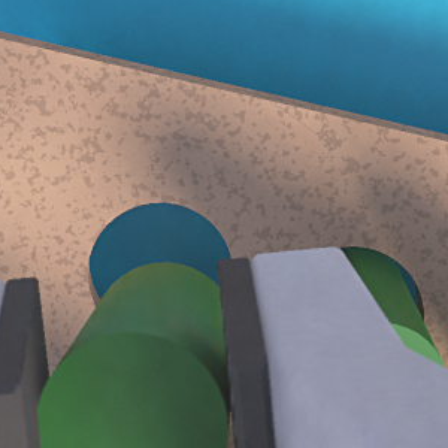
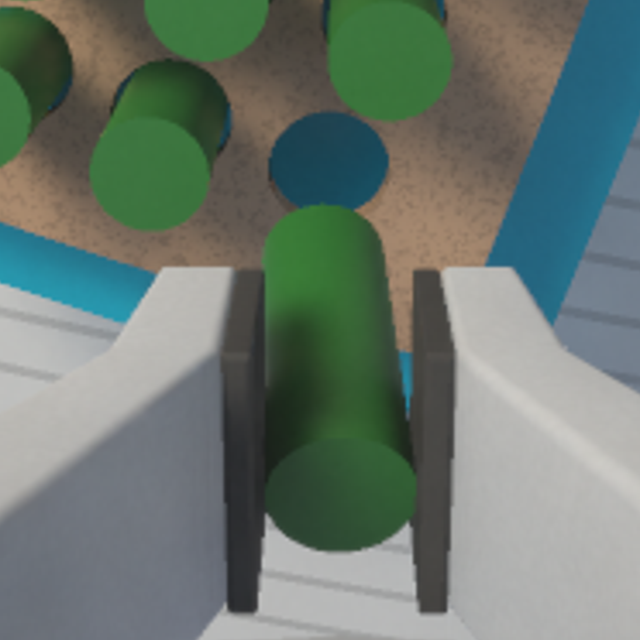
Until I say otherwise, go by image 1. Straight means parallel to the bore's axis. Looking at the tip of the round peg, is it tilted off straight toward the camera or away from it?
Away

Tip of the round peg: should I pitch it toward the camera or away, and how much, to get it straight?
Toward, 9°

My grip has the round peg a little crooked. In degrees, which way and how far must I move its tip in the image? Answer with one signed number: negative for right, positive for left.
3°

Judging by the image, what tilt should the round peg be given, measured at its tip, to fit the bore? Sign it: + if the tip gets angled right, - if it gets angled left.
-3°

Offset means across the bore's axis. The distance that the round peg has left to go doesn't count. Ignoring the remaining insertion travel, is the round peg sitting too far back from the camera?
No.
